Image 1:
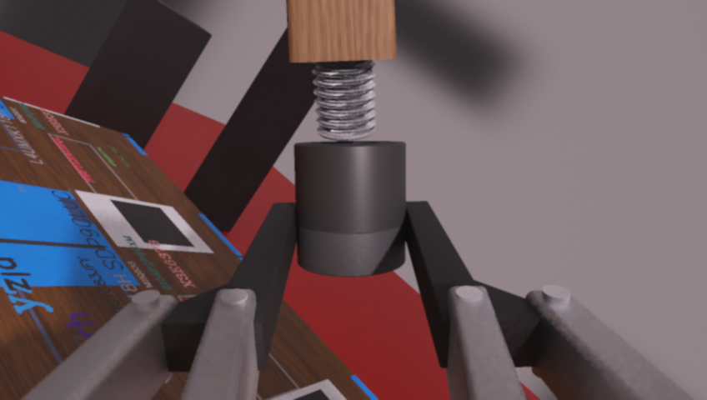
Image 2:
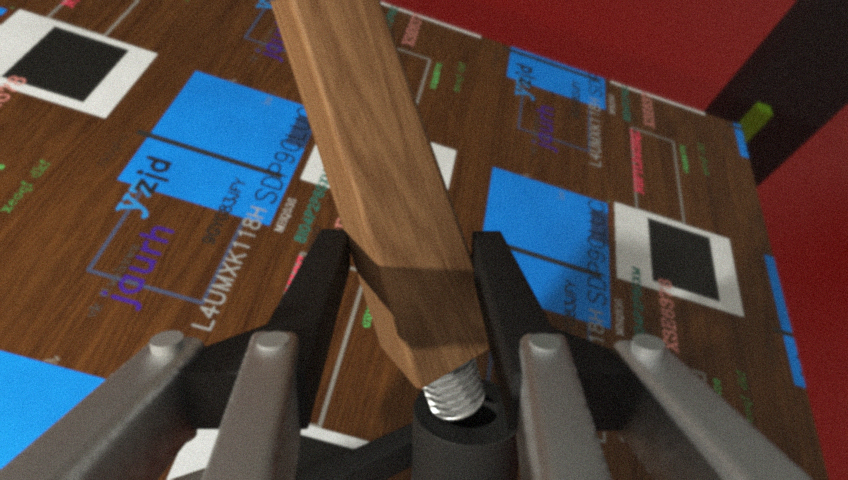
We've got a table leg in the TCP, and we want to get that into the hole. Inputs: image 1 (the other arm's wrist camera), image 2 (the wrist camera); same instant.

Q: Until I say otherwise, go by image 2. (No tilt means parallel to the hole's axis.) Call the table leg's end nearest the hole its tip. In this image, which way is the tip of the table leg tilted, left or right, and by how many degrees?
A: Right, 16 degrees
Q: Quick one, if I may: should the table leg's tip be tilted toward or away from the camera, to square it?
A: Toward
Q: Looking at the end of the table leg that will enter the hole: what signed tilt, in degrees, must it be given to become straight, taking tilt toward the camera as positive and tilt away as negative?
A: 9°
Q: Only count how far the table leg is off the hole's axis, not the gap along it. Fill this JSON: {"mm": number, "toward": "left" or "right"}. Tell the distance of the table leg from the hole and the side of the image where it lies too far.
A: {"mm": 2.9, "toward": "left"}
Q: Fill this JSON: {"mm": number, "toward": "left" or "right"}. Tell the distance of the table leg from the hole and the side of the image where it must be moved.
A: {"mm": 2.9, "toward": "right"}
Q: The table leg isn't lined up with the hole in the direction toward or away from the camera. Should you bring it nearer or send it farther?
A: Farther
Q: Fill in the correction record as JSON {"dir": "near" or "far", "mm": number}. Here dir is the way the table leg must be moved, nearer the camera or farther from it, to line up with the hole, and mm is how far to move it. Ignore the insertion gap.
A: {"dir": "far", "mm": 0.8}
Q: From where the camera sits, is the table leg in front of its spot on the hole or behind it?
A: in front
